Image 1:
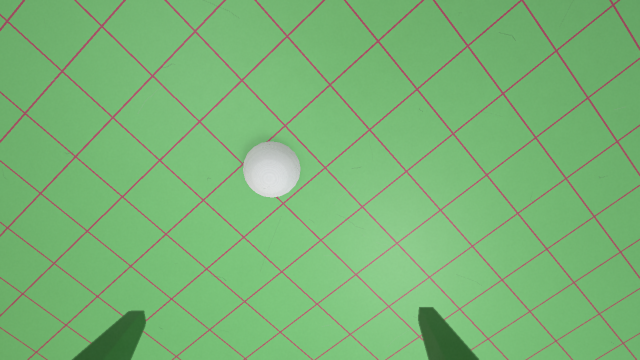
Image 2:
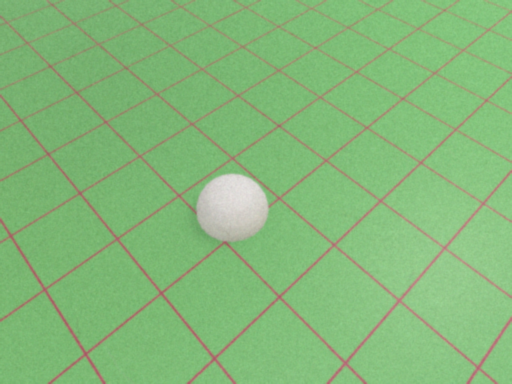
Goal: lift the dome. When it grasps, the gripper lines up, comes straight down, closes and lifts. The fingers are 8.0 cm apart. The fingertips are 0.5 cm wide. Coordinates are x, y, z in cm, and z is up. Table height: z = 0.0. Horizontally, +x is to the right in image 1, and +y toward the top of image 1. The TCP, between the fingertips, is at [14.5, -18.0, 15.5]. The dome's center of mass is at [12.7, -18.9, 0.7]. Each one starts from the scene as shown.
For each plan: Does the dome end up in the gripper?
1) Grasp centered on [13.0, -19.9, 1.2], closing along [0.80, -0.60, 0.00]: No.
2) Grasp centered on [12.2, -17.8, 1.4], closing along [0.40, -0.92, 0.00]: No.
